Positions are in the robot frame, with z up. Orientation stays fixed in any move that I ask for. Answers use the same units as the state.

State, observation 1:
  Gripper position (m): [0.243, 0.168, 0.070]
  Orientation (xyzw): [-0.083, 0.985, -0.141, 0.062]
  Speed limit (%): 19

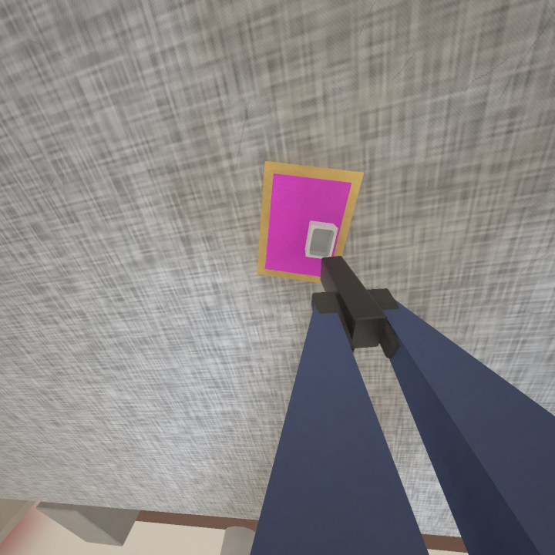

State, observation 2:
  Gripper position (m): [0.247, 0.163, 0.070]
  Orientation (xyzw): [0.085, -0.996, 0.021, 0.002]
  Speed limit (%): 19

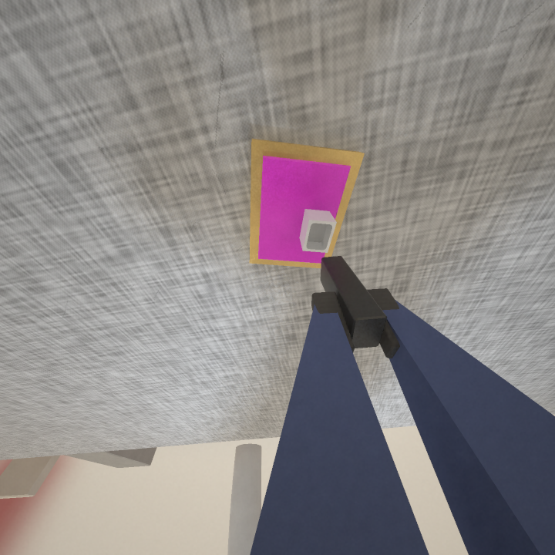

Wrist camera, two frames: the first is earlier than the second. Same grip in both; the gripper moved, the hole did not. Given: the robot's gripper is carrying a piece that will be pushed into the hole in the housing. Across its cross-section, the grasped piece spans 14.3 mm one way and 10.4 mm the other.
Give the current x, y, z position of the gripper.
[0.247, 0.163, 0.070]
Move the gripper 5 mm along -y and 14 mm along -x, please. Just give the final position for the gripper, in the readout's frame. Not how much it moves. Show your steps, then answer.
Now at [0.247, 0.163, 0.070]
Move by [-0.014, -0.005, 0.000]
x: 0.247 - 0.014 = 0.233
y: 0.163 - 0.005 = 0.158
z: 0.070 + 0.000 = 0.070
Answer: [0.233, 0.158, 0.070]
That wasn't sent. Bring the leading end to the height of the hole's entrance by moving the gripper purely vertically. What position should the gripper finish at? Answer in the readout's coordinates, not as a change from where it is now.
[0.247, 0.163, 0.052]
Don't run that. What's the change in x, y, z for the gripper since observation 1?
[0.004, -0.005, 0.000]
